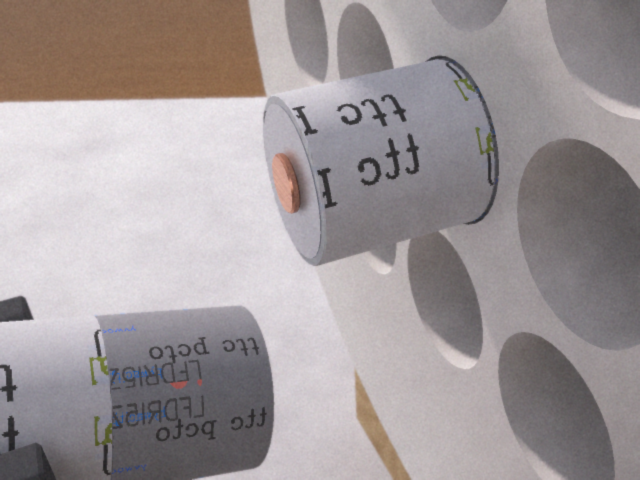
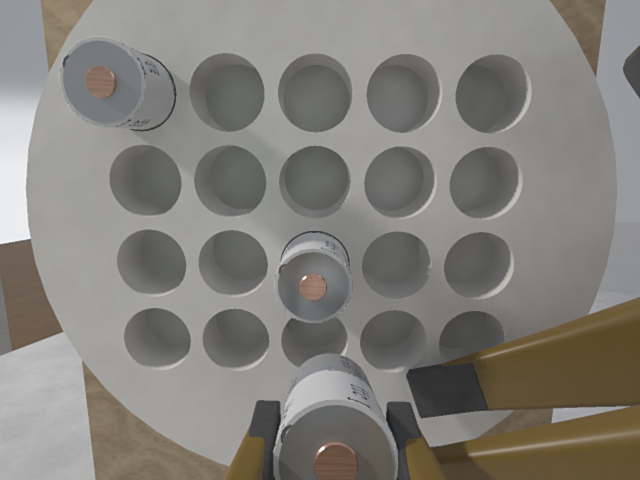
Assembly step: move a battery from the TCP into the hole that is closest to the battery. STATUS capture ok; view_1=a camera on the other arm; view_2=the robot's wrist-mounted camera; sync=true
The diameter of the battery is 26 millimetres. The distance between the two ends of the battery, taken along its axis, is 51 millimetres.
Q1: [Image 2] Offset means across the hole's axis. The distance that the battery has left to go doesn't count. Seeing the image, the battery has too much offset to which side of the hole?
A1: The right
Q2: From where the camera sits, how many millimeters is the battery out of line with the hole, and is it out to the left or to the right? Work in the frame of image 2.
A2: 5.6 mm, to the right
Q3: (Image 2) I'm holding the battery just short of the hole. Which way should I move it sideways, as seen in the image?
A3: Left.
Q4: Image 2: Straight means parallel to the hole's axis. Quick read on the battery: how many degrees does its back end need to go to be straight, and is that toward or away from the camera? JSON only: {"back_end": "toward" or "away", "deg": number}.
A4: {"back_end": "away", "deg": 16}
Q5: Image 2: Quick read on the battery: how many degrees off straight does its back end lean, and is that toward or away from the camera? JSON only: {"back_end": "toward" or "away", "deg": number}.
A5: {"back_end": "toward", "deg": 16}
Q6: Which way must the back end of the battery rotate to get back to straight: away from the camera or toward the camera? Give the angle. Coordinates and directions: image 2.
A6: Away from the camera, 16°
